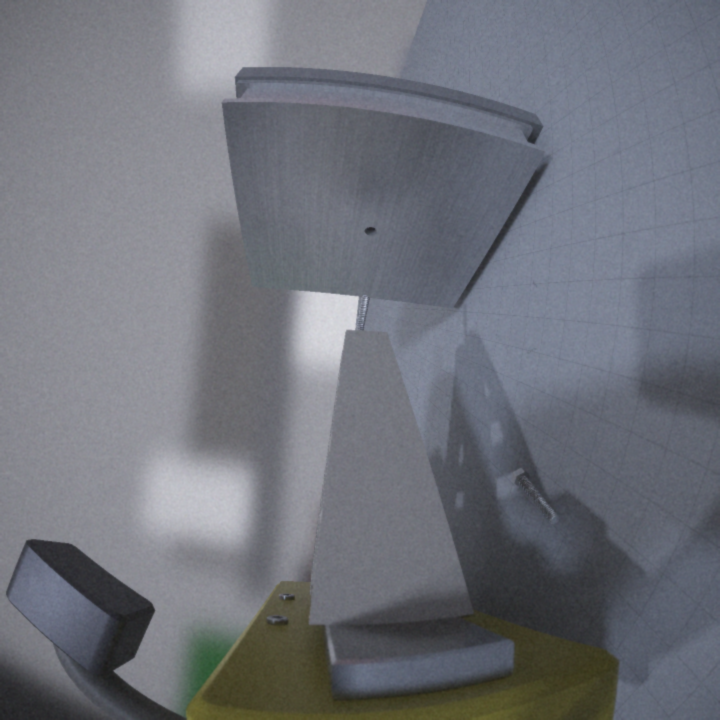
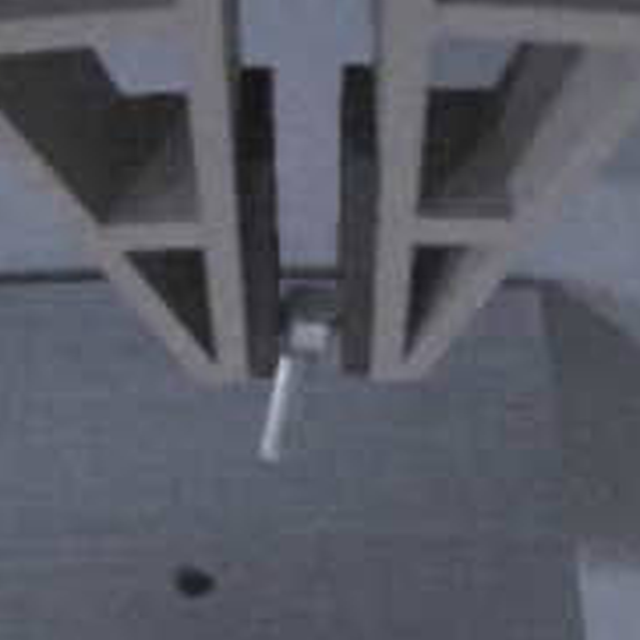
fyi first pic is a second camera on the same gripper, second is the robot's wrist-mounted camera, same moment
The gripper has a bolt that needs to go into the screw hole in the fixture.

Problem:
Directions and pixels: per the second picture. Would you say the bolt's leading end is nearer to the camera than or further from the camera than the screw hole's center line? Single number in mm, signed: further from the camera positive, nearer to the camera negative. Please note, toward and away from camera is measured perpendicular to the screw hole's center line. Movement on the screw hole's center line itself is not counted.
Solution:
0.0
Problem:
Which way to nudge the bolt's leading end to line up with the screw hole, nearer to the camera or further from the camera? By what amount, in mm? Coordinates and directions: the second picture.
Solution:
0.0 mm
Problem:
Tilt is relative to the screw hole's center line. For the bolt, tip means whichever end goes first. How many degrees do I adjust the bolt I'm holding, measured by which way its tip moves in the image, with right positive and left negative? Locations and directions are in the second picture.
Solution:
6°
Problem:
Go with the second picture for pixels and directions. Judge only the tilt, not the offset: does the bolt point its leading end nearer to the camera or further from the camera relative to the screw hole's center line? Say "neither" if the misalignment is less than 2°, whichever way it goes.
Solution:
Further
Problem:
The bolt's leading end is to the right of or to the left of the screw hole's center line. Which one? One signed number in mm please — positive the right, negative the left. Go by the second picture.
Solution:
+8.7
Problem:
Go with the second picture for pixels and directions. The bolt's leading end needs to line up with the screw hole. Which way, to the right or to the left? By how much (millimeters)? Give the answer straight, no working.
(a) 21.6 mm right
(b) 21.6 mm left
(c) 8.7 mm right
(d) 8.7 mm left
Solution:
d
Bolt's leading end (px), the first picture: (365, 297)
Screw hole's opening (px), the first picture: (370, 231)
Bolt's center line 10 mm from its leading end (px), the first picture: (360, 322)
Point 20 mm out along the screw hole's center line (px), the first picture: (368, 273)
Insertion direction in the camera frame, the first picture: [0.05, -0.91, 0.42]
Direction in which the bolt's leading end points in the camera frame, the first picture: [0.18, -0.93, 0.33]
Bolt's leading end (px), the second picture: (276, 447)
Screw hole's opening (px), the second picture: (195, 579)
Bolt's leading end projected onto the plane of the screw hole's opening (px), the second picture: (273, 576)
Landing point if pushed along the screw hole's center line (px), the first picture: (368, 246)
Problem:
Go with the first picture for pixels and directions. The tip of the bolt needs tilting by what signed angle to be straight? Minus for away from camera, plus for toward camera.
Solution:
-5°
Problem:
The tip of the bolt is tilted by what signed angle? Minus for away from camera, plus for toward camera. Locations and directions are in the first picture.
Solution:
+5°
